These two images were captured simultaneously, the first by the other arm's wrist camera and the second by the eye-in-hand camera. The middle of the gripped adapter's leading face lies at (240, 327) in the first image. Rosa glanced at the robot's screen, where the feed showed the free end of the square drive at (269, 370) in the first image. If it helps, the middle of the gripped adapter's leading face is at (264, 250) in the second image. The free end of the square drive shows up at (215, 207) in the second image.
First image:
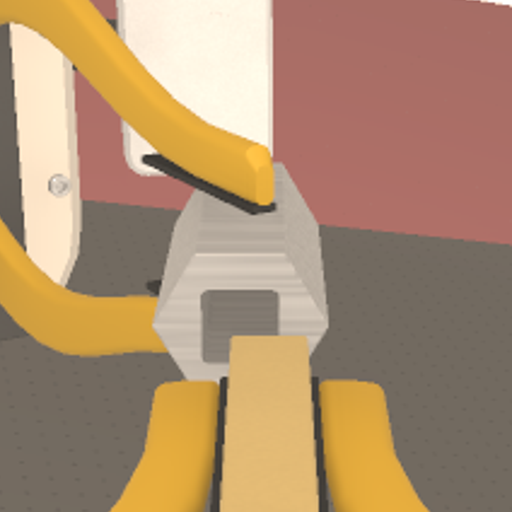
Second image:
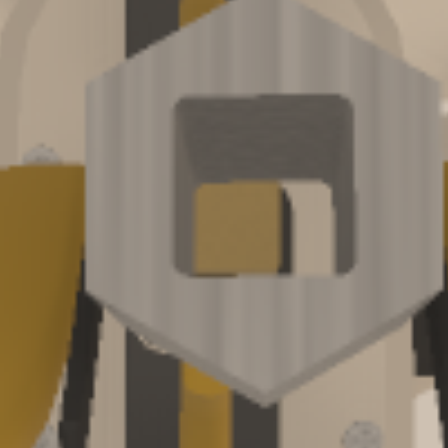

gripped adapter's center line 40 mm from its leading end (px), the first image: (245, 234)
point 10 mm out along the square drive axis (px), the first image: (269, 339)
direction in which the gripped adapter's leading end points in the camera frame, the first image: [0.00, 0.40, -0.92]
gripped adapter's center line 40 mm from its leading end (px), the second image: (263, 195)
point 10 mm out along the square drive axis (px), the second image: (217, 194)
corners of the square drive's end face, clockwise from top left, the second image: (151, 144), (279, 144), (279, 271), (151, 271)
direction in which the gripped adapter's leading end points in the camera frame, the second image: [-0.02, 0.13, 0.99]
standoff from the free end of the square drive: 5.8 mm
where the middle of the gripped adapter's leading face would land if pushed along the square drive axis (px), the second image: (262, 256)
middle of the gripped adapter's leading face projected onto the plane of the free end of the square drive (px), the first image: (239, 345)
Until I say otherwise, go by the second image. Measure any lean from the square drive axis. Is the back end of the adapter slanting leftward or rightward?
It slants leftward.
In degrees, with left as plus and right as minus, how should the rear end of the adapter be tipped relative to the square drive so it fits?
-2°
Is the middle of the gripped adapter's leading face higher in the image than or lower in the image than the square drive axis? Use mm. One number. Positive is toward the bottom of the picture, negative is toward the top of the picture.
3.6
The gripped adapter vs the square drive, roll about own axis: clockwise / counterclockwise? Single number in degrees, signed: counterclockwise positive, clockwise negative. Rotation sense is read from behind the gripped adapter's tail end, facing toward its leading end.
0
